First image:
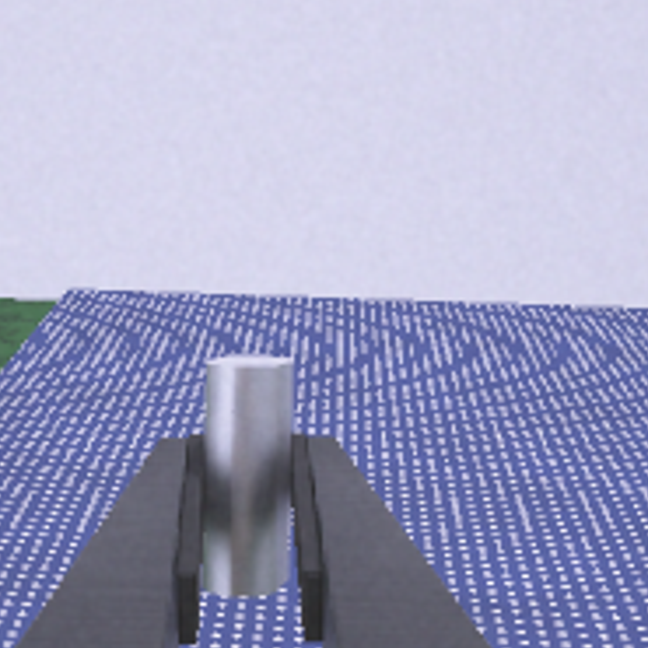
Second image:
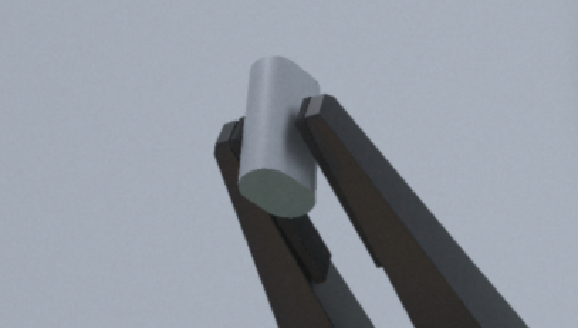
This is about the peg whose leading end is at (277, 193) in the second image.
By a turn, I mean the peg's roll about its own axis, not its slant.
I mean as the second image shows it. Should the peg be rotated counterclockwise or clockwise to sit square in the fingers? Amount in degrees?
16° clockwise

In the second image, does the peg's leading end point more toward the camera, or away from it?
Toward

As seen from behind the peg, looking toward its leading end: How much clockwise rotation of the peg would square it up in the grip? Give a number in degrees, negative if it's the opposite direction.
-16
